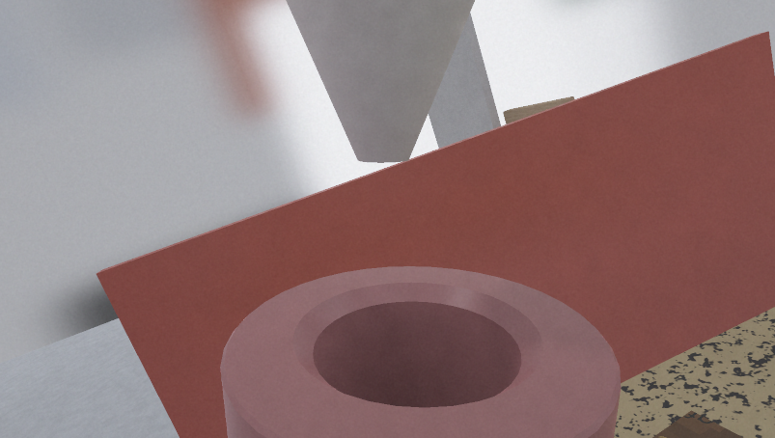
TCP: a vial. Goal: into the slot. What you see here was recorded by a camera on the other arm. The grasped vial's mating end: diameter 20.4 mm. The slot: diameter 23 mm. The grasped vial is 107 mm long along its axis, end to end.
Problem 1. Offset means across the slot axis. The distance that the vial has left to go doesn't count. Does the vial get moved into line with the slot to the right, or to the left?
right

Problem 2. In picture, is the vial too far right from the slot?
No

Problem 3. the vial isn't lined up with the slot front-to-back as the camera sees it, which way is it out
forward, toward the camera
